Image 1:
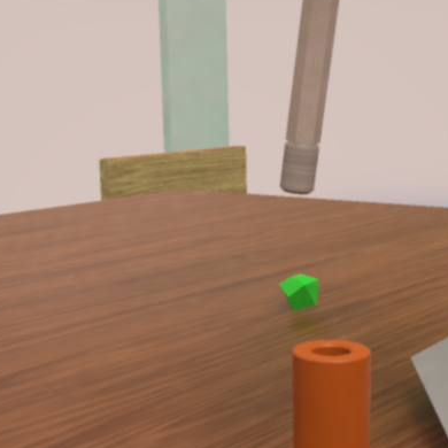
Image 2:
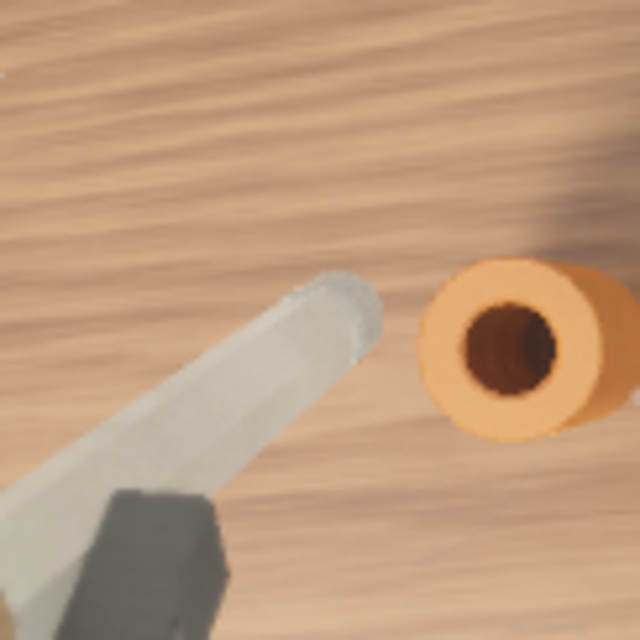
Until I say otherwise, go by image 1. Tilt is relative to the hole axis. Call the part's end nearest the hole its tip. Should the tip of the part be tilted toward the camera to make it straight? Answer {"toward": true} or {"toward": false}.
{"toward": true}

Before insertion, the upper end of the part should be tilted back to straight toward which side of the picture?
Left

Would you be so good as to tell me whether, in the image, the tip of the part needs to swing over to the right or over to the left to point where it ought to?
It needs to swing 8° over to the right.

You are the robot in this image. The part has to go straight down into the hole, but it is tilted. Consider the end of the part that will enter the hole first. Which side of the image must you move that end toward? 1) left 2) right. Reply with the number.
2

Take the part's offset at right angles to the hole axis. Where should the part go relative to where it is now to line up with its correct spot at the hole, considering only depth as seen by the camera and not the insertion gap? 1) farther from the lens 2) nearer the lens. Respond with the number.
1

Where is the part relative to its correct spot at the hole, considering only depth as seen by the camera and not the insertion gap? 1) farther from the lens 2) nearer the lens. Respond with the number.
2

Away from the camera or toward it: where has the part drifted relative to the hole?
Toward it

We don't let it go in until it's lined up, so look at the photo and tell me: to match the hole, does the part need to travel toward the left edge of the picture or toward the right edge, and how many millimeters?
Toward the right edge, 9 mm
